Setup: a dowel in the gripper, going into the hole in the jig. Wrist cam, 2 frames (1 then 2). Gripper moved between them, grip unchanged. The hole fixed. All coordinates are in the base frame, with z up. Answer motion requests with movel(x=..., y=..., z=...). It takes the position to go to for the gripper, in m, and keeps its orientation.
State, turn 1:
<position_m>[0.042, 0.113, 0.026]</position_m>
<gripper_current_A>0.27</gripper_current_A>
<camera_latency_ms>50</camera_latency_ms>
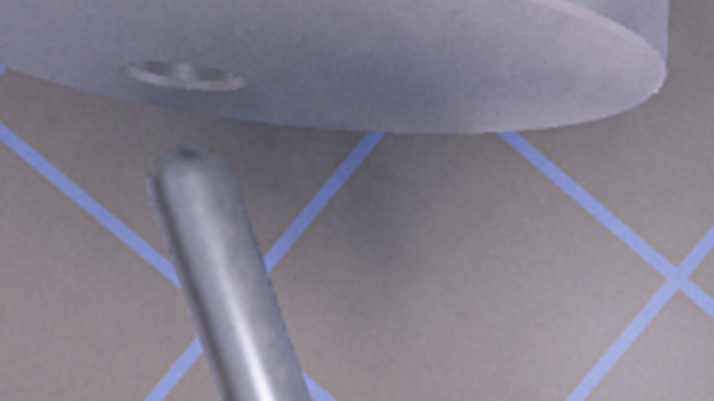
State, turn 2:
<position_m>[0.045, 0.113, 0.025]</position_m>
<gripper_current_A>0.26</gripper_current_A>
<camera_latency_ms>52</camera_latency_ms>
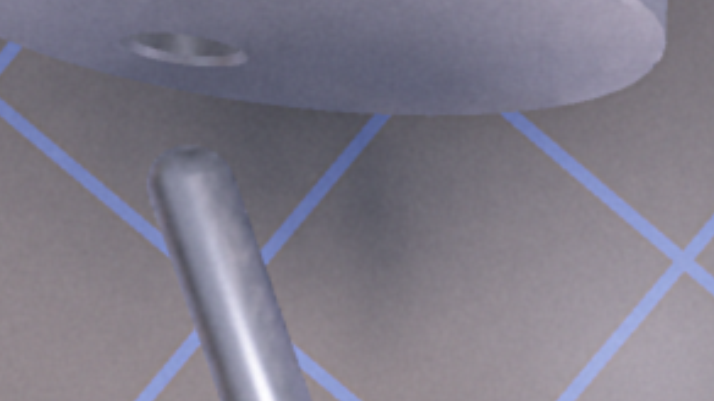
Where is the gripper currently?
[0.045, 0.113, 0.025]
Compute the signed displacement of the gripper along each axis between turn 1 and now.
[0.003, 0.000, -0.001]
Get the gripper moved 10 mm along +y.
movel(x=0.045, y=0.123, z=0.025)
